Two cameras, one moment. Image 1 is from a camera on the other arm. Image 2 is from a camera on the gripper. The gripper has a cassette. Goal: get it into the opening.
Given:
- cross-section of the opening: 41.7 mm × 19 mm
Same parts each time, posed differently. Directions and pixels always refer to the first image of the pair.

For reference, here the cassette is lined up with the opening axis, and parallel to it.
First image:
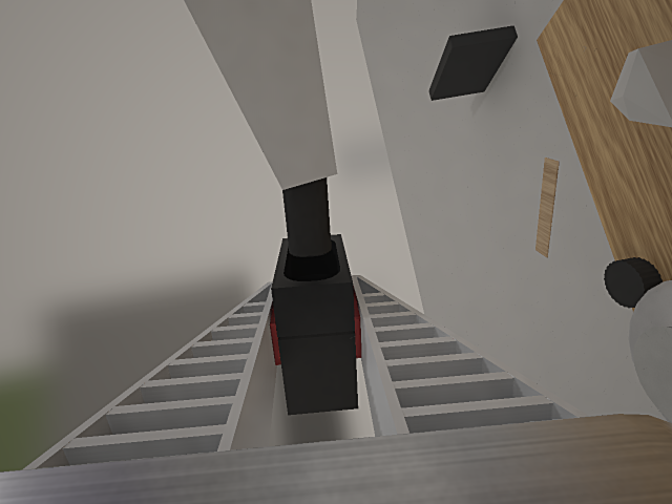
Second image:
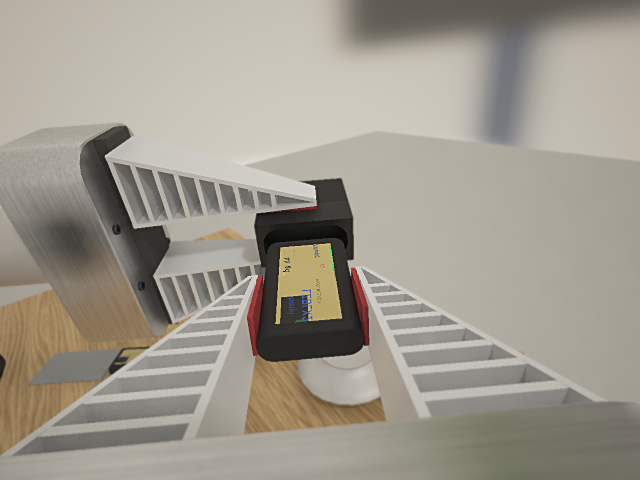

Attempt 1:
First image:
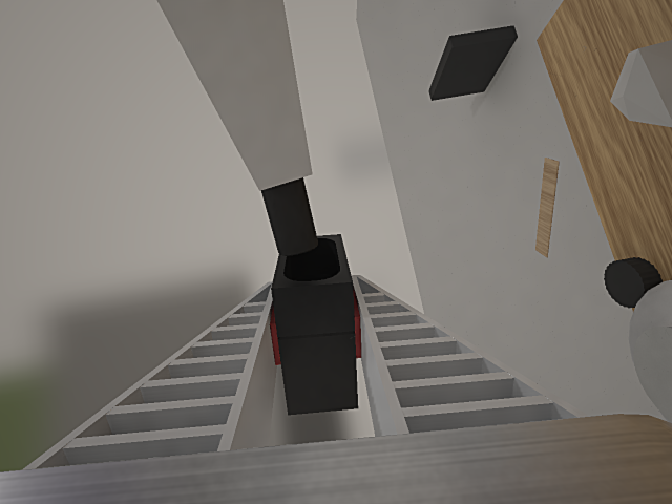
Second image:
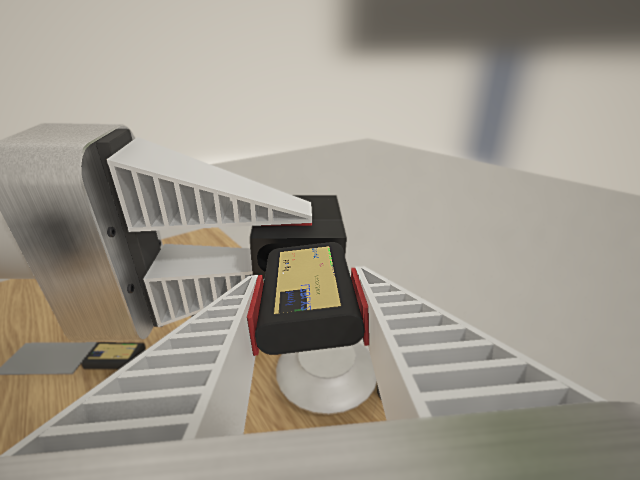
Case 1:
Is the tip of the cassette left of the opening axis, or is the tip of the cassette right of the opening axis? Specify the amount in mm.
5.3 mm left
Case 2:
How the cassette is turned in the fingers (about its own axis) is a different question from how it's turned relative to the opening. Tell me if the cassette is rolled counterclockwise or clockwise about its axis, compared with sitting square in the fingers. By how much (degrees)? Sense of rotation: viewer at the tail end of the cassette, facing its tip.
2.0° counterclockwise
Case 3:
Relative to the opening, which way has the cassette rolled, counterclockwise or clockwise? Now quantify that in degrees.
7.1° counterclockwise

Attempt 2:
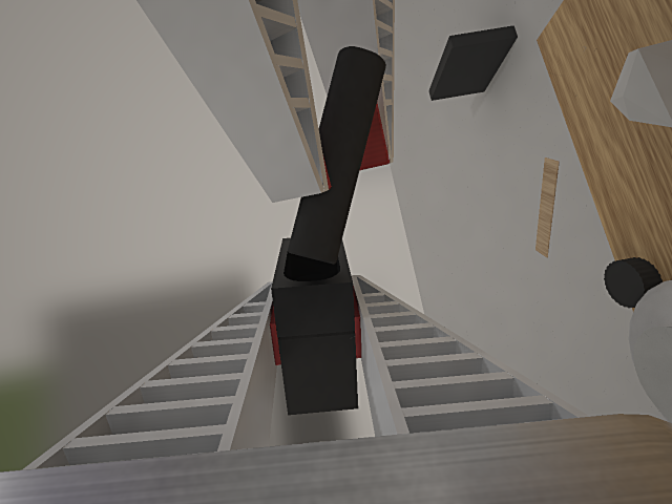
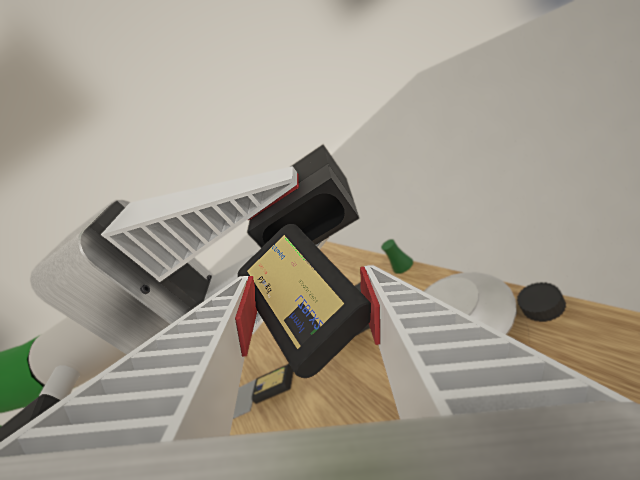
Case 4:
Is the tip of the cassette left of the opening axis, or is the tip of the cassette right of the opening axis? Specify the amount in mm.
0.7 mm left
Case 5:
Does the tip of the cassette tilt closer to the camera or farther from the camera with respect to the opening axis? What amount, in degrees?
20.8° closer
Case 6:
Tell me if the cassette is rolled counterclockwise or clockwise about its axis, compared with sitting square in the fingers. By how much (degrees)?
29.5° counterclockwise
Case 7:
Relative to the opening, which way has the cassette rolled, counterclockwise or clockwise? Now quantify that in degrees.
0.6° counterclockwise
